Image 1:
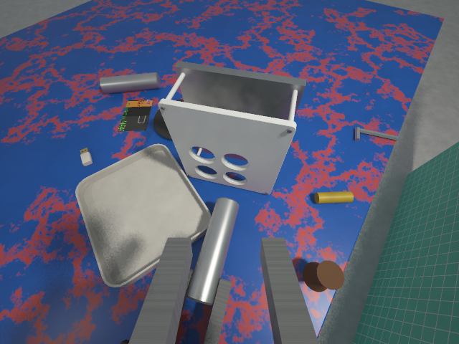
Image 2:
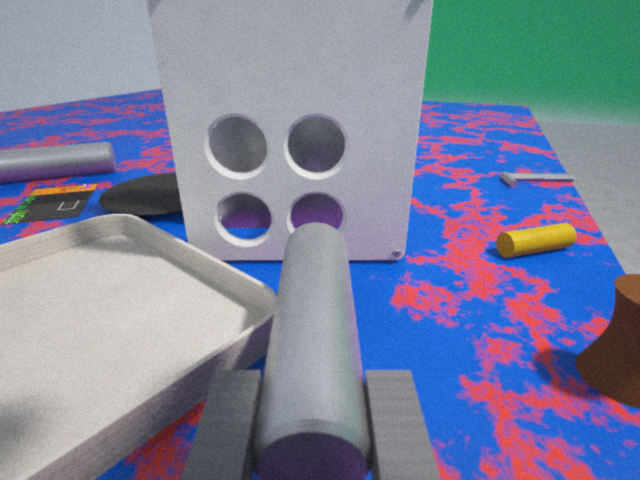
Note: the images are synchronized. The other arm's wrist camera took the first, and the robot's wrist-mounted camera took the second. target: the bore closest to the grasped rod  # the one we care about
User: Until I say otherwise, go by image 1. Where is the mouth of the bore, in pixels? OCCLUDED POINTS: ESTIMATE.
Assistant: [234, 178]
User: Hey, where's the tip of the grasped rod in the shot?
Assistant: [228, 201]
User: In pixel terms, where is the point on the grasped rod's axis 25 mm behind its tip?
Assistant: [223, 219]
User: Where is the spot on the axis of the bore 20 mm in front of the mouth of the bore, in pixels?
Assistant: [231, 190]
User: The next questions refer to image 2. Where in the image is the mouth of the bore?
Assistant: [316, 220]
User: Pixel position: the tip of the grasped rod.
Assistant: [316, 248]
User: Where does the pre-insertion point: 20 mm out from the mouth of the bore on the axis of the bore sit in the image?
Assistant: [316, 234]
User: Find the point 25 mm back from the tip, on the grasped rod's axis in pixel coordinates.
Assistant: [315, 274]
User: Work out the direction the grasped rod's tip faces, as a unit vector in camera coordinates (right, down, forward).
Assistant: [0.00, -0.45, 0.89]
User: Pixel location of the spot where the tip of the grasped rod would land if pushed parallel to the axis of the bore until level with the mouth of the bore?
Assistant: [316, 219]
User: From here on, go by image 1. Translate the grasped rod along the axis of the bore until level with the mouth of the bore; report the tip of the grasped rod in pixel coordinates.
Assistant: [234, 178]
